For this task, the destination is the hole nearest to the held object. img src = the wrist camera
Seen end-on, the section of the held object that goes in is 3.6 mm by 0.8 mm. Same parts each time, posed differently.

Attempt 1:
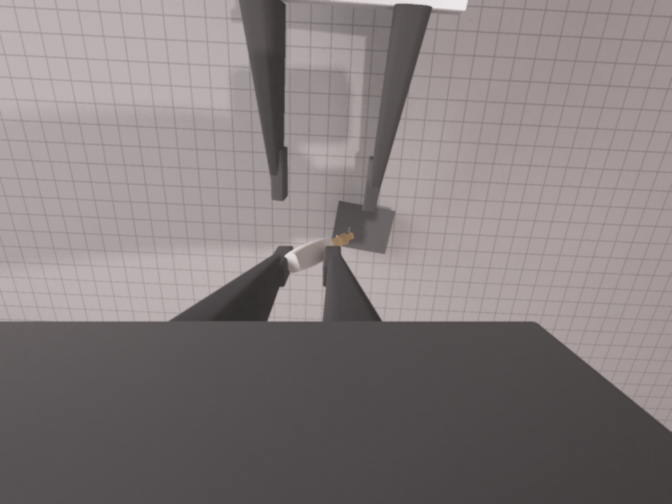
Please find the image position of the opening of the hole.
(349, 230)

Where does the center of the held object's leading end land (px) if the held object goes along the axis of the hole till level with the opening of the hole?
(351, 230)

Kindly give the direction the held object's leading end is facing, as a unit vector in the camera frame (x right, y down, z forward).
[0.41, -0.22, 0.89]

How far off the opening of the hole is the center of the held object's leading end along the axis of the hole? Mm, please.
Unclear from nearly end-on: roughly 5 to 26 mm. A side view would help.

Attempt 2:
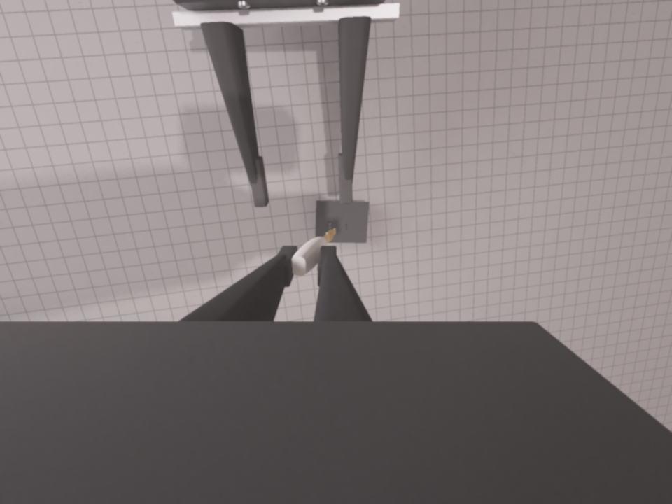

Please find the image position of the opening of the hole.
(330, 226)

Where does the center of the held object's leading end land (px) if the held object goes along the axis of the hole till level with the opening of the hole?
(331, 224)

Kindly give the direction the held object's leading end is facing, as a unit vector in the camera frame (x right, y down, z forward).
[0.22, -0.28, 0.94]

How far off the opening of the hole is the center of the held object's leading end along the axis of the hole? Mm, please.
Unclear from nearly end-on: roughly 17 to 39 mm. A side view would help.
